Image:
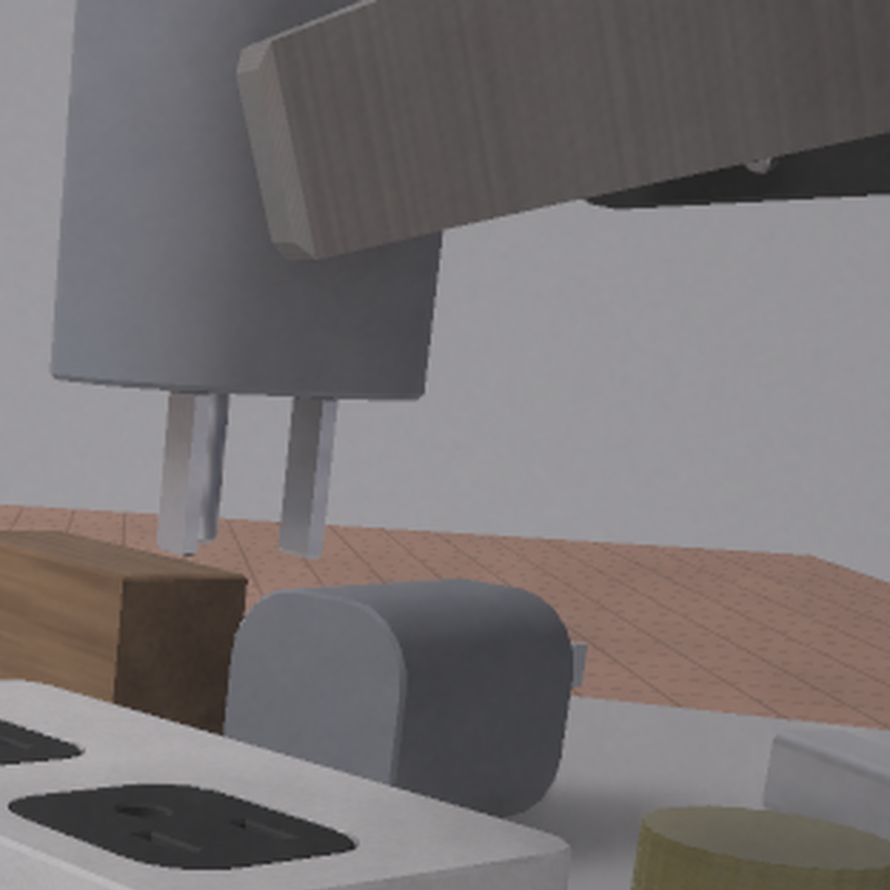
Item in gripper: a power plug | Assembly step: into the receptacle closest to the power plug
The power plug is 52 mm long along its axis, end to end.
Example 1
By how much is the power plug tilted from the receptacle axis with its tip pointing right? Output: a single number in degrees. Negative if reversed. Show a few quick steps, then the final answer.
Tip at (216, 547)
30 mm back along its center line: (246, 226)
If it were straight, that would be at (247, 225)
The difference has a component of 1.2 px left
At about 10.83 px/mm, that's 1.2 / 10.83 = 0.1 mm
Its back end leans asin(0.1 / 30) = 0° that way
=> 0

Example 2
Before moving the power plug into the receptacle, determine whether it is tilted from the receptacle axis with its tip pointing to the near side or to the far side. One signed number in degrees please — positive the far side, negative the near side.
0

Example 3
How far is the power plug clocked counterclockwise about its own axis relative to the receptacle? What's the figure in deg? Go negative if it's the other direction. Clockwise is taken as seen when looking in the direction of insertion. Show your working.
Across its tip, its midline runs from (148, 546) to (282, 549)
Matched to the receptacle, that would run from (160, 549) to (269, 546)
So it's rolled about 19° clockwise
=> -19
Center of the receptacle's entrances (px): (180, 823)
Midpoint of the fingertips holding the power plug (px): (176, 170)
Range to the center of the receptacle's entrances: 20.5 cm
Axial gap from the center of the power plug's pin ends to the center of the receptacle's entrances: 28.1 mm
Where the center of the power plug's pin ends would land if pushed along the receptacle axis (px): (189, 825)
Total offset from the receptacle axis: 1.2 mm
